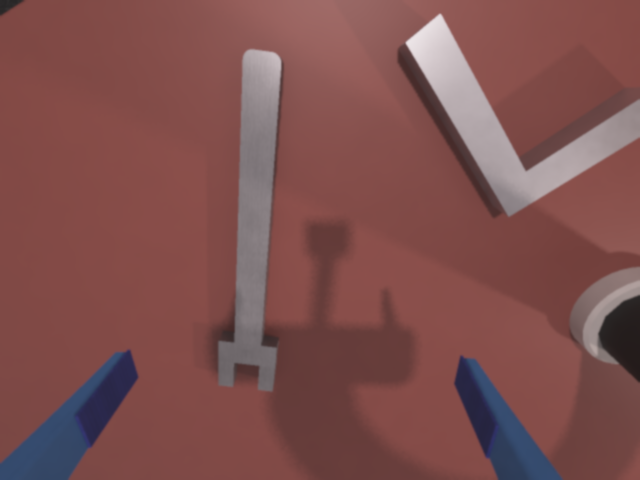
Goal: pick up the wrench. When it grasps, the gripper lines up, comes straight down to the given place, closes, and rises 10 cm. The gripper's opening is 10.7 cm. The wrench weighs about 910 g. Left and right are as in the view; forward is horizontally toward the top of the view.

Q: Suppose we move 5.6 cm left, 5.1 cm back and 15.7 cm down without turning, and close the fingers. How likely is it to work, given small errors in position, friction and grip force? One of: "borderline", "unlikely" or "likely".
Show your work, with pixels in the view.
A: Open fingertips: [184, 268] and [311, 269]
Their height above the table: 0.9 cm
Way in: clear.
The fingers overlap it by 0.5 cm from their tips.
Width at the pads: 2.5 cm
Once gripped, the pads press on it about 5° from head-on.
Weight: about 910 g
Center of mass: [253, 267], 0.0 cm horizontally from the middle of where it's gripped
The pads can hold that.
Answer: likely
